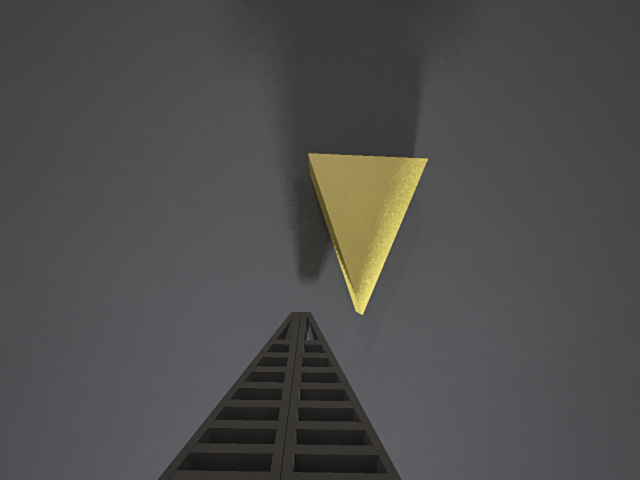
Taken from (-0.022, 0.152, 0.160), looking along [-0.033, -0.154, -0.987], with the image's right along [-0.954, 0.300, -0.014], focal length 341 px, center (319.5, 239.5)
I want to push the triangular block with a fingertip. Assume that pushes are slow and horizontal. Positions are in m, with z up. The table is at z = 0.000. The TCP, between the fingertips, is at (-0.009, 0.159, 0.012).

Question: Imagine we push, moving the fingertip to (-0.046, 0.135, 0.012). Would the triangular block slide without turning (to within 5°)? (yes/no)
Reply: no

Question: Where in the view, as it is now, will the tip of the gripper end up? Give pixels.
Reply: (365, 241)

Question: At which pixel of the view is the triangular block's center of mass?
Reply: (362, 214)

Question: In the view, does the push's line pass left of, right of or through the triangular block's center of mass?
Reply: Right of it
